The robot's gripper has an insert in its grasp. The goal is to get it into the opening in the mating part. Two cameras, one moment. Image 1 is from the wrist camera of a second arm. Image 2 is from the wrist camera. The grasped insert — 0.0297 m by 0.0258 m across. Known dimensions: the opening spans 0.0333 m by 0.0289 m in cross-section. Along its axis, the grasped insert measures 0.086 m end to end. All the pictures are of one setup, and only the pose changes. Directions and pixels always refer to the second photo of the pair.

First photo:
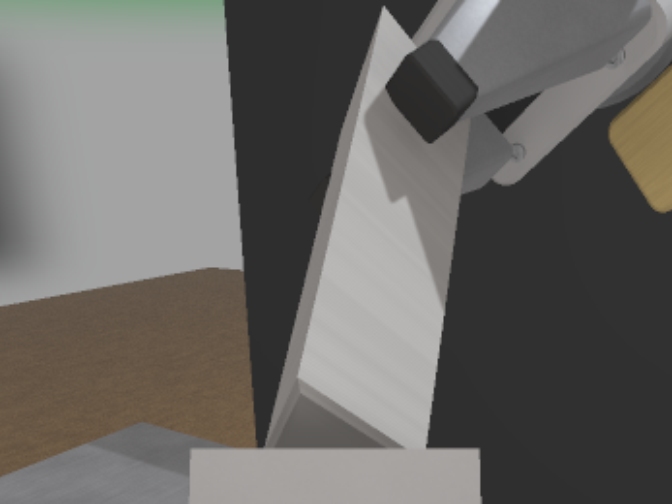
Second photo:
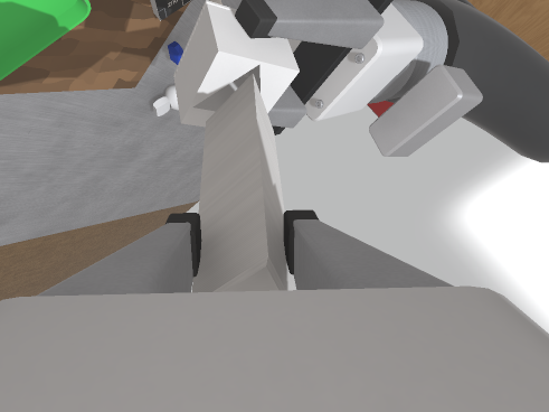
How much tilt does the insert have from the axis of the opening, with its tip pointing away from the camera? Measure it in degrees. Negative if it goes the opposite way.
18

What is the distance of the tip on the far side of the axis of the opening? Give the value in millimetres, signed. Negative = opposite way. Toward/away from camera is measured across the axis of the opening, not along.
3

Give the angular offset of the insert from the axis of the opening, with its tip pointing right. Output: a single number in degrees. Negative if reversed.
7
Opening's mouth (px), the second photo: x=237, y=98
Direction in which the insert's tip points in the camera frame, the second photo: [-0.01, -0.69, 0.72]

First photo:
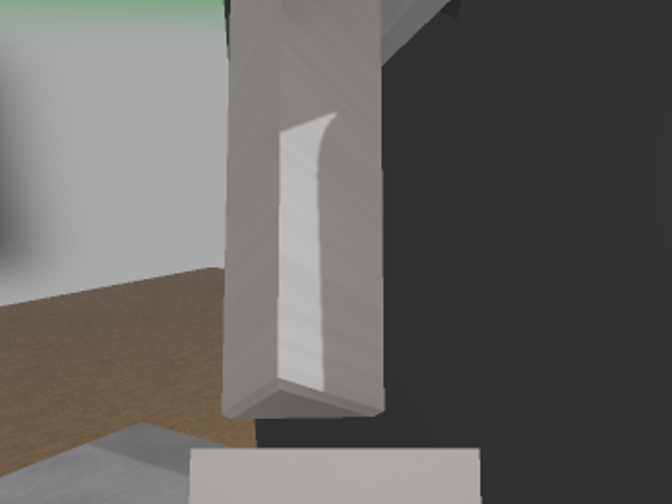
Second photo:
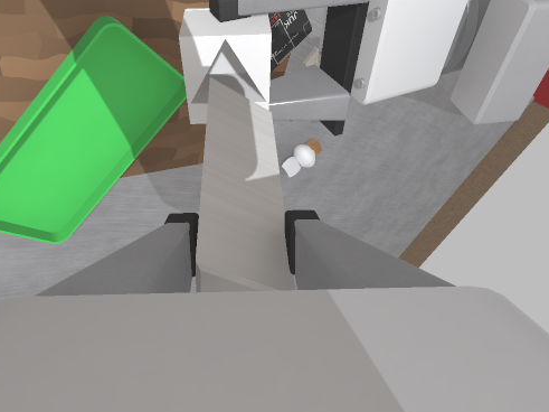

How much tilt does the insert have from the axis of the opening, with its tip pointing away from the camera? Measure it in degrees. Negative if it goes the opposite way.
0

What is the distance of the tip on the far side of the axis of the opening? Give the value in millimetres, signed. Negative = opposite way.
7

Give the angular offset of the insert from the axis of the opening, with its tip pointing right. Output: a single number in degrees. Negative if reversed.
0
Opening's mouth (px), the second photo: x=227, y=83
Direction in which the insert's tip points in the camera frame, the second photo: [-0.01, -0.69, 0.72]

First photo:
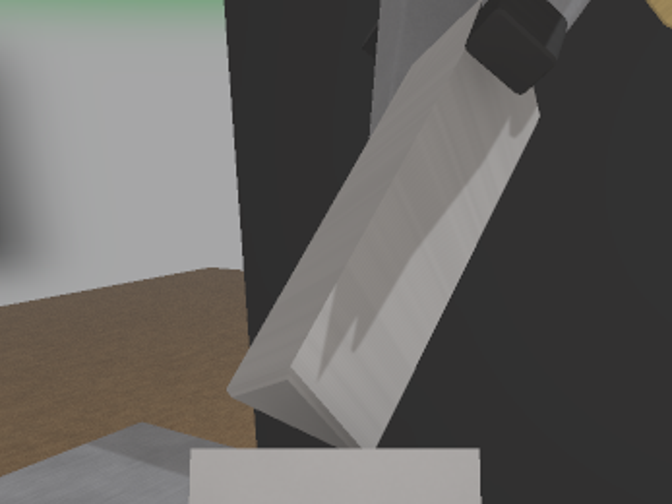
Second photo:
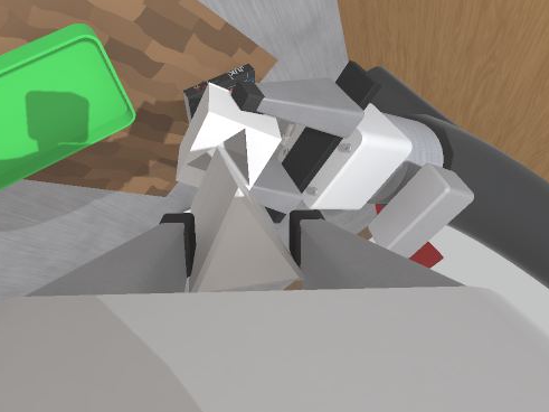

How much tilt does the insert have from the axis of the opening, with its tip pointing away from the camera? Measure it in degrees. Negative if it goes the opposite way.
27

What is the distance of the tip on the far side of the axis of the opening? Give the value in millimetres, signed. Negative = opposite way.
6

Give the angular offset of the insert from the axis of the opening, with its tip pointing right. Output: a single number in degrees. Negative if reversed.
-4
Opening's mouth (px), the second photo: x=227, y=160
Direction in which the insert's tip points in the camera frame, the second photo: [-0.11, -0.19, 0.97]

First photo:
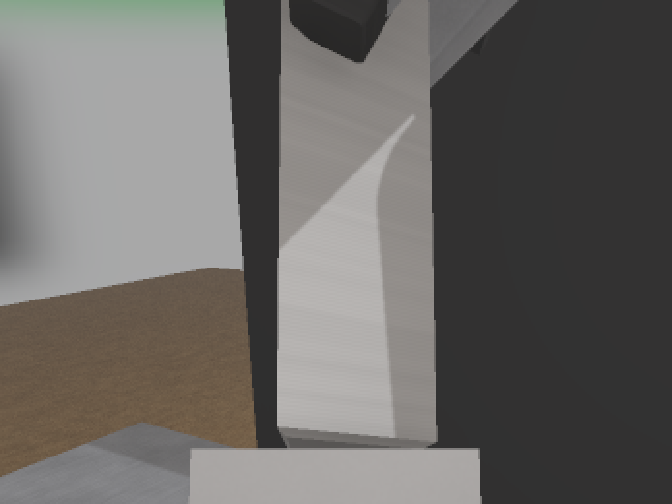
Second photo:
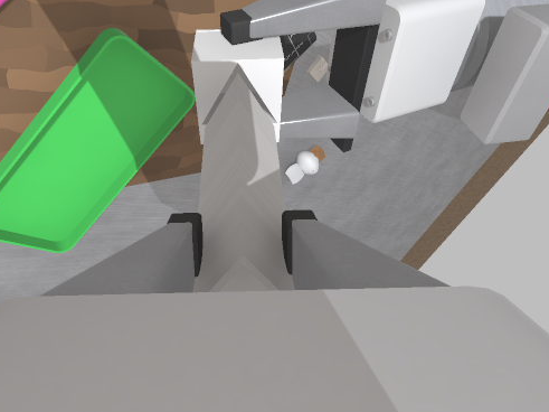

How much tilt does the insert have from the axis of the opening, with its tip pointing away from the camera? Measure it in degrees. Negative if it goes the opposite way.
0

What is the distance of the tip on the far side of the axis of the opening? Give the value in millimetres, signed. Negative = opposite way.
0

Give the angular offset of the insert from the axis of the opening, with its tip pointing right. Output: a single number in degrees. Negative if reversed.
0
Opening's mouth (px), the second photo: x=238, y=105
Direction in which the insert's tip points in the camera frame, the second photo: [-0.01, -0.69, 0.72]

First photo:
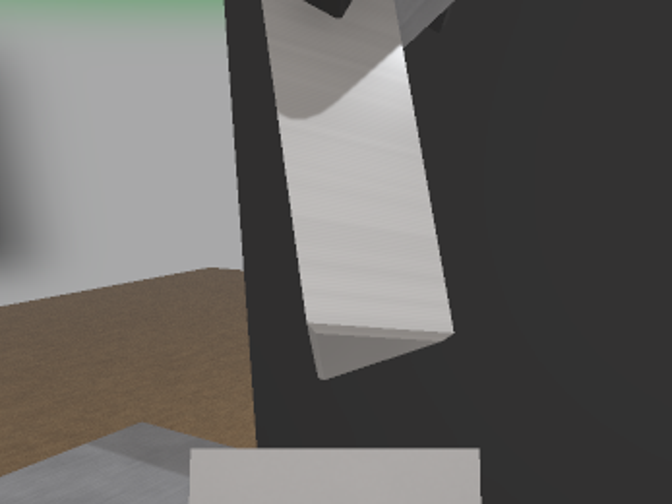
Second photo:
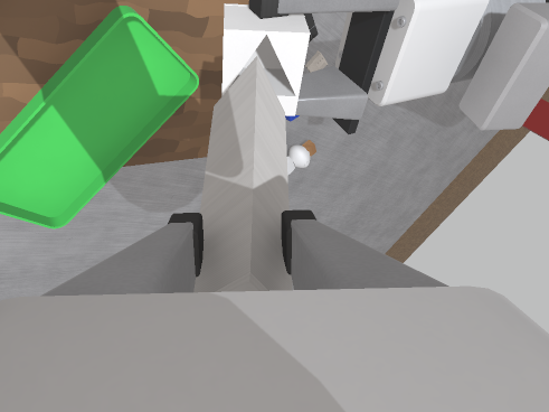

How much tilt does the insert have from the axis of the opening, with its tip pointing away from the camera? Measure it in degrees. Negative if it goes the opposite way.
-7

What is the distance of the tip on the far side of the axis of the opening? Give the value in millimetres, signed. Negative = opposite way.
-6

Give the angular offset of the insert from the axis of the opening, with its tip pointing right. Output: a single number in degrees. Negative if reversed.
4
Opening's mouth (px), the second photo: x=262, y=76
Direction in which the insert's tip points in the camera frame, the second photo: [0.05, -0.78, 0.62]
